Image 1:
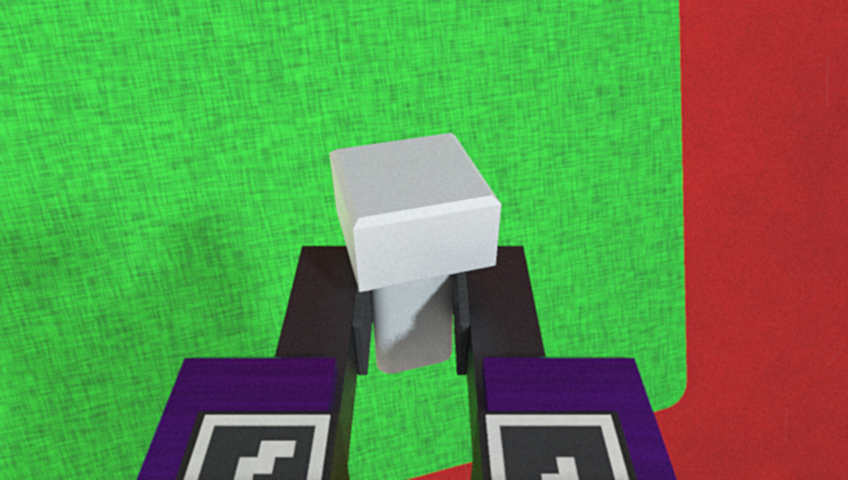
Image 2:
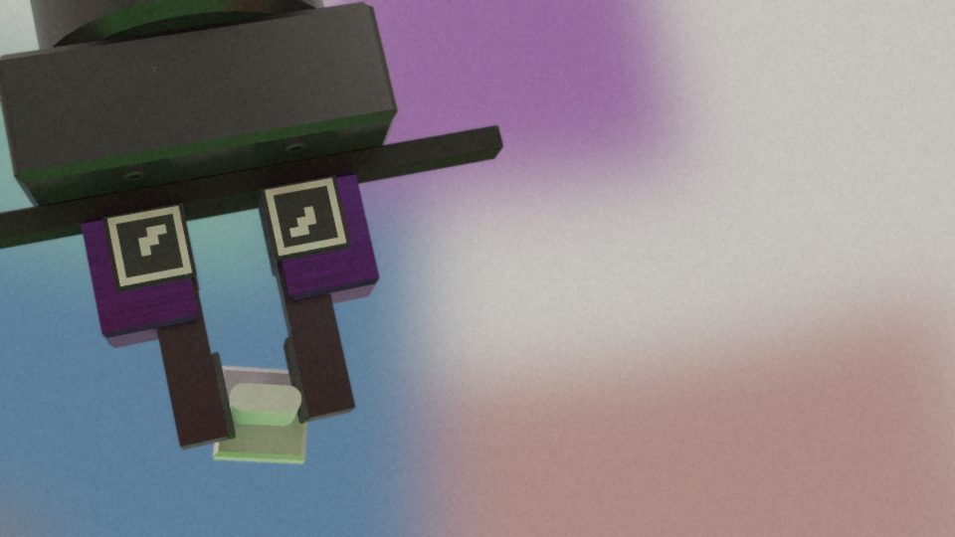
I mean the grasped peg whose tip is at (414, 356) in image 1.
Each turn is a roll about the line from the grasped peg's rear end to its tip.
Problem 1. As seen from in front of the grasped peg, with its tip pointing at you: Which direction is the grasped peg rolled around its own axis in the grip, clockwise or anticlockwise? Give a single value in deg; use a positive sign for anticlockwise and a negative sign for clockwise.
-16

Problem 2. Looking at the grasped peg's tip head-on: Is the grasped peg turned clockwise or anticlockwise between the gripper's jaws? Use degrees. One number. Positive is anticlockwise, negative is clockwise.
-16

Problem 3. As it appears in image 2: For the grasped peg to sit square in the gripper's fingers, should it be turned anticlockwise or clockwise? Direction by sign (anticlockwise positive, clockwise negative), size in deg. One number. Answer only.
16
